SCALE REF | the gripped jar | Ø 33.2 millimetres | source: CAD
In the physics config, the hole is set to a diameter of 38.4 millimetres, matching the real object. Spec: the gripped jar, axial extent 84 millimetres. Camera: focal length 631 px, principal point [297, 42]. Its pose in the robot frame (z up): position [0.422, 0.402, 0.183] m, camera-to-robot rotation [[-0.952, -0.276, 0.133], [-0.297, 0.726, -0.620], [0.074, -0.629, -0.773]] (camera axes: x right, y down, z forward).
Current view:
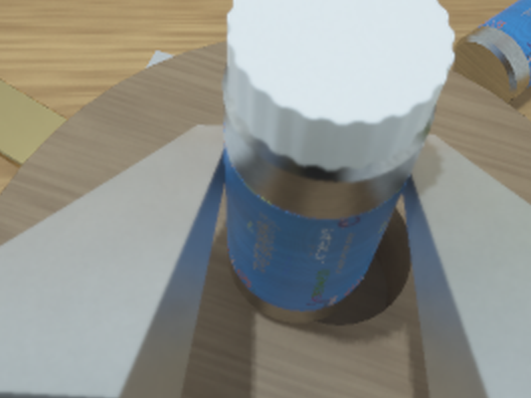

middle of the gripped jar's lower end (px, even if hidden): [296, 252]
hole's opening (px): [334, 243]
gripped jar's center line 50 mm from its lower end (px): [317, 149]
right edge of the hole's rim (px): [410, 265]
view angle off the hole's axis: 23°
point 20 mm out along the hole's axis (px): [345, 209]
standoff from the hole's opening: 1.8 mm
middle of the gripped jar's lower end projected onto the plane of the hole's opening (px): [296, 255]
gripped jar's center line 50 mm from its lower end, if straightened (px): [317, 149]
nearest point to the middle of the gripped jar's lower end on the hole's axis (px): [335, 240]
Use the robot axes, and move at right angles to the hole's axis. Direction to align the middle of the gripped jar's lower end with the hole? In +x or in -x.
-x
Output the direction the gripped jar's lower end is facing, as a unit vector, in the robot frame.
[0.00, 0.00, -1.00]
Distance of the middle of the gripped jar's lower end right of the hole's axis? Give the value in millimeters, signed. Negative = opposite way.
-8.4
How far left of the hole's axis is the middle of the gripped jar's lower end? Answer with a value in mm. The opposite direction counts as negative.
8.4
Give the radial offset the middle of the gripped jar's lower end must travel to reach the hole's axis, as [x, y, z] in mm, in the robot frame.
[-8.2, -5.9, 0.0]
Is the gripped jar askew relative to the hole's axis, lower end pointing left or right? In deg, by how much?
0°
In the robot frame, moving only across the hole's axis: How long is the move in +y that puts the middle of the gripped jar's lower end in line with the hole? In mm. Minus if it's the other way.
-5.9
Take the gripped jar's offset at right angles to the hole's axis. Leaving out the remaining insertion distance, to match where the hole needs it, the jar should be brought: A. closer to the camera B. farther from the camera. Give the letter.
B
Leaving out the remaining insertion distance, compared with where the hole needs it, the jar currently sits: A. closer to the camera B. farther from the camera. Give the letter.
A
